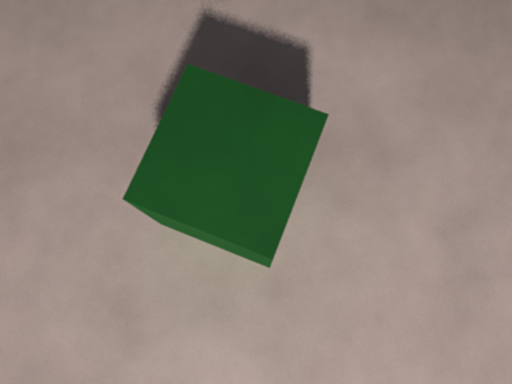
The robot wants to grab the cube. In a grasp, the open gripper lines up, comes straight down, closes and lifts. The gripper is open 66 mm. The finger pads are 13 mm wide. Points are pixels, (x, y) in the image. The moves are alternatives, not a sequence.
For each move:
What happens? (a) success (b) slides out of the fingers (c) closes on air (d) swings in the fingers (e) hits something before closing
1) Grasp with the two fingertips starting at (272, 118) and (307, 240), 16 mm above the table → b
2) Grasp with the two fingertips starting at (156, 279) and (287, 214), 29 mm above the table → e
